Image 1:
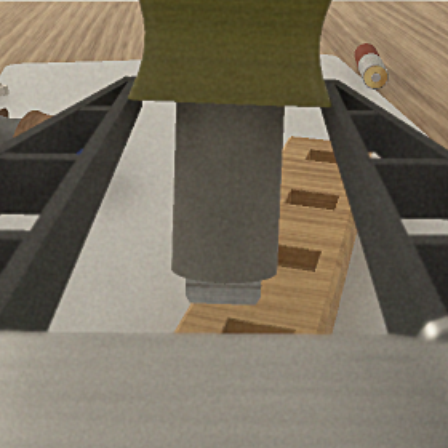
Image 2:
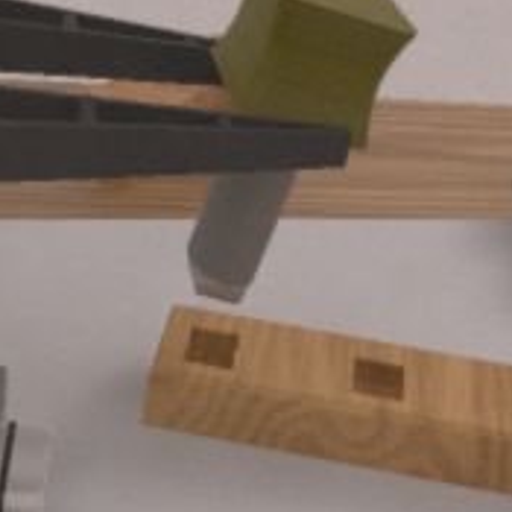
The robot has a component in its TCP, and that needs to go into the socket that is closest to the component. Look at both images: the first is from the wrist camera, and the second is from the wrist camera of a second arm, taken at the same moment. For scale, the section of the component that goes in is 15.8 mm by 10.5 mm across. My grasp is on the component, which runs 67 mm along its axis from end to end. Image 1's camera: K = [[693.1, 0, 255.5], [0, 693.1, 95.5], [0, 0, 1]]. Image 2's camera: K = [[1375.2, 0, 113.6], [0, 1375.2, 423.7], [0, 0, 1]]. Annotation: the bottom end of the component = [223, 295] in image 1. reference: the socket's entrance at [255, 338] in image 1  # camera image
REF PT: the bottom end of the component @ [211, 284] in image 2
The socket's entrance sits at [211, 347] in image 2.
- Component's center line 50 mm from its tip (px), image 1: [232, 66]
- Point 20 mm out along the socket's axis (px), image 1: [257, 260]
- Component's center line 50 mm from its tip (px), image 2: [297, 68]
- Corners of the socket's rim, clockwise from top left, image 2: [192, 326], [240, 335], [231, 369], [181, 359]
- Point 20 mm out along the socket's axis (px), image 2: [225, 263]
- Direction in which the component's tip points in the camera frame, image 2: [-0.31, 0.80, 0.51]
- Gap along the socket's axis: 11.6 mm
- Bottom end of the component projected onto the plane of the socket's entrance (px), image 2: [203, 331]
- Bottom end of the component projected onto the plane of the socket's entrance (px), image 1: [223, 340]

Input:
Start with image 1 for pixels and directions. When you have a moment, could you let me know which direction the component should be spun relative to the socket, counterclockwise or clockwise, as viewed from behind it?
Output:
Clockwise

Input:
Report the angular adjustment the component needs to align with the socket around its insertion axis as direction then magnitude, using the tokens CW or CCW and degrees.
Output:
CW 15.3

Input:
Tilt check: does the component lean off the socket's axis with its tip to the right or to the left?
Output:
Left

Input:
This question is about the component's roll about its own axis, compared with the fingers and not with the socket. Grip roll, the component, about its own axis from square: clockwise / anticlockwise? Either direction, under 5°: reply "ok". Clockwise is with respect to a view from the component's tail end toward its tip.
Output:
ok

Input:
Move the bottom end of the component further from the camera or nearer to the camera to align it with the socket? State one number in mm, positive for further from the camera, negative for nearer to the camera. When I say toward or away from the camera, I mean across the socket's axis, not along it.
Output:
+0.7

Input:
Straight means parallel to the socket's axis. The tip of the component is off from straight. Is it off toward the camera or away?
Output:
toward

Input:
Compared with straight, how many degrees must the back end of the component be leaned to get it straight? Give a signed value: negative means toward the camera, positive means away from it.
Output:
-11.6°

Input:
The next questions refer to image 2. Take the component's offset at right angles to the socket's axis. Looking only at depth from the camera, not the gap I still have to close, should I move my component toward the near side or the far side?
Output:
Toward the near side.

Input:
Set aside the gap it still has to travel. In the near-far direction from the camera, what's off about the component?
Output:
It's too far from the camera.

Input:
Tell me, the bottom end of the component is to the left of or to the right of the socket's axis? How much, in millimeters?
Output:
Left, 2.2 mm

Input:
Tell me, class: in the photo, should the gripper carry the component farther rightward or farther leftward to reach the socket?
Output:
It should carry it farther rightward.

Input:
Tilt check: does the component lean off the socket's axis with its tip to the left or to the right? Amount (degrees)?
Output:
Left, 11.7°
